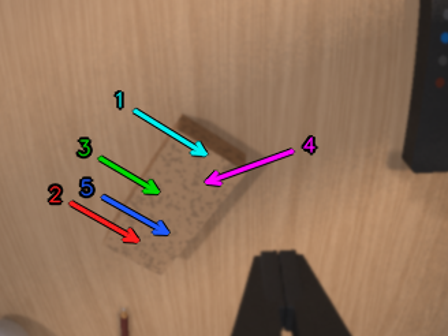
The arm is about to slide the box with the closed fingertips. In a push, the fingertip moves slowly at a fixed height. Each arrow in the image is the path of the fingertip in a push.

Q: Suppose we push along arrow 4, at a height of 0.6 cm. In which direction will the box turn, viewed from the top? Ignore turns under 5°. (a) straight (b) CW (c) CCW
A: c
